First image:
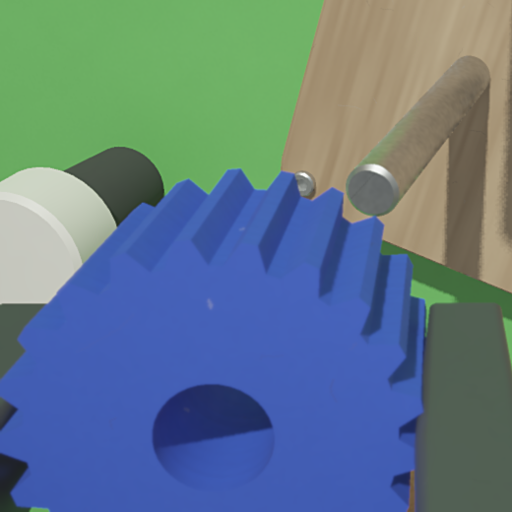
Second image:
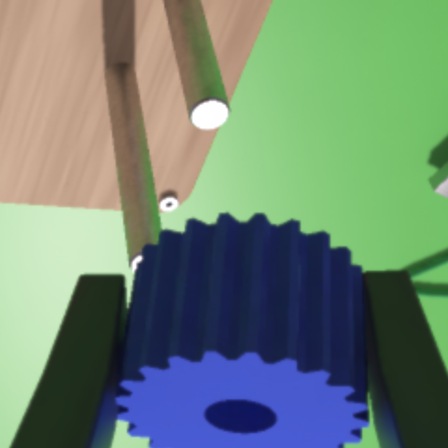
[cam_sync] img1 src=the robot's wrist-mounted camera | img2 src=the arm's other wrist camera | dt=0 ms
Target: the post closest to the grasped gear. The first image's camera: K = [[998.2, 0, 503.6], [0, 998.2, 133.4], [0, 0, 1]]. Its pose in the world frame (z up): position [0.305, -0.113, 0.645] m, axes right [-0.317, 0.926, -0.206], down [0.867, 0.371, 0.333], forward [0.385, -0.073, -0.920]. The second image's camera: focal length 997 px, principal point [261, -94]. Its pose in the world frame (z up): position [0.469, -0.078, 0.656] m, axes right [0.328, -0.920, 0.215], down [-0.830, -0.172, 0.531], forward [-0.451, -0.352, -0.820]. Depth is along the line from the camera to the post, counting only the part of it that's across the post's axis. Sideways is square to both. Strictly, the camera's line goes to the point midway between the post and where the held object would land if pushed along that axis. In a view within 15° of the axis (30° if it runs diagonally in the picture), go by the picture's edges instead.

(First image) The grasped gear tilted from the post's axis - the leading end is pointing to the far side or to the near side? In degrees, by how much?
14° to the far side

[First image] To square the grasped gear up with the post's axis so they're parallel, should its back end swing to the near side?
no

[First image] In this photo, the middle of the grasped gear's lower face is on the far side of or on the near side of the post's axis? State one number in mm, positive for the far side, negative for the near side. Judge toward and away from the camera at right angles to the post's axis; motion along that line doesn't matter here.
0

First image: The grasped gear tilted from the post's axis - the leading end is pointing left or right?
left

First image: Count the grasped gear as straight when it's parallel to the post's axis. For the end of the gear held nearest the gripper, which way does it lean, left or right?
right

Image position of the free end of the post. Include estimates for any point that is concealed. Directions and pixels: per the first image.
[370, 192]

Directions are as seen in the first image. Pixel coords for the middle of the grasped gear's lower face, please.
[257, 331]

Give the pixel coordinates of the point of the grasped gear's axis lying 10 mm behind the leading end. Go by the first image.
[235, 384]

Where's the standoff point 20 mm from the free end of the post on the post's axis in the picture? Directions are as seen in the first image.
[307, 266]

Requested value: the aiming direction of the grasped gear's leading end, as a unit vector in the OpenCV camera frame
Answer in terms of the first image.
[-0.06, -0.24, 0.97]

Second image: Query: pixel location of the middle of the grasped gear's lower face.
[249, 280]

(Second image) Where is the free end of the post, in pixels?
[210, 115]

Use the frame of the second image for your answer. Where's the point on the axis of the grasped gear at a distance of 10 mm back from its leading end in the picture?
[244, 350]

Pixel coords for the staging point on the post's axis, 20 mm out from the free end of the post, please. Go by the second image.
[233, 210]

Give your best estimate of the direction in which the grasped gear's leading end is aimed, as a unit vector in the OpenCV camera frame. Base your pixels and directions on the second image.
[0.05, -0.62, 0.78]

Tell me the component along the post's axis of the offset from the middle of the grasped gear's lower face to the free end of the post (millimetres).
33

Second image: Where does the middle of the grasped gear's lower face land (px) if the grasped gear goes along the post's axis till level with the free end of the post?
[208, 113]

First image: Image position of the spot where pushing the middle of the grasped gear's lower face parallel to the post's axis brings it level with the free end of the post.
[372, 195]

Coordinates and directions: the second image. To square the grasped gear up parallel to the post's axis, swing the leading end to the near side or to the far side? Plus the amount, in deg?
3° to the far side

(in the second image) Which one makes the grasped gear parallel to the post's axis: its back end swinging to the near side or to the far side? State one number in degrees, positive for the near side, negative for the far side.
3
